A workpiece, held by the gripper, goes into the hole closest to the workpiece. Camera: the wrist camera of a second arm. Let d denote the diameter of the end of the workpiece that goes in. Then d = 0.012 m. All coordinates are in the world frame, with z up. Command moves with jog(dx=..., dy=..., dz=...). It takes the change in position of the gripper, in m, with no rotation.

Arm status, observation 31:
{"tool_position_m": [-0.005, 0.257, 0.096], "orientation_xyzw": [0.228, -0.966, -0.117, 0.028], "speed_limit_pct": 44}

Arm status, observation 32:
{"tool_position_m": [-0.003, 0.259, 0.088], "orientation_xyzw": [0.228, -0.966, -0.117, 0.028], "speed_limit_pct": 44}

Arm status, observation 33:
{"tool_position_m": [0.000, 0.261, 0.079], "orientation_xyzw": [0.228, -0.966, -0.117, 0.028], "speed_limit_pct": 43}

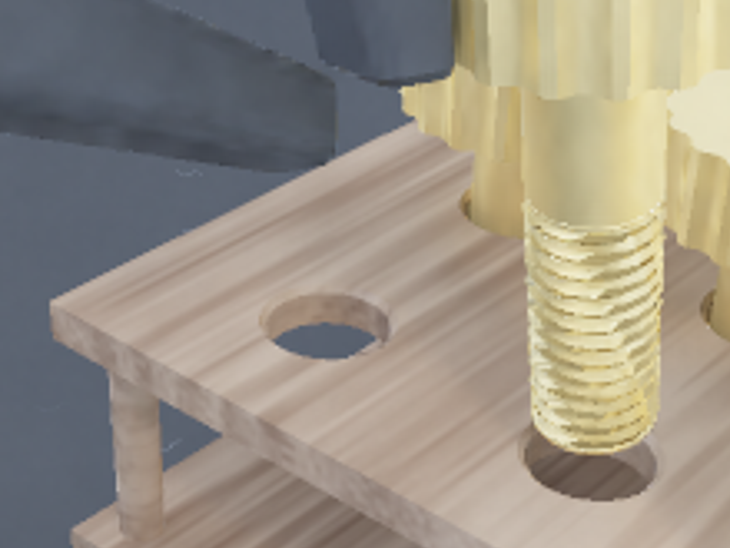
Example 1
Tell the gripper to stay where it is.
jog(dx=0.000, dy=0.000, dz=0.000)
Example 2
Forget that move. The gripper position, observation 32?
[-0.003, 0.259, 0.088]
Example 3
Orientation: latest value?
[0.228, -0.966, -0.117, 0.028]
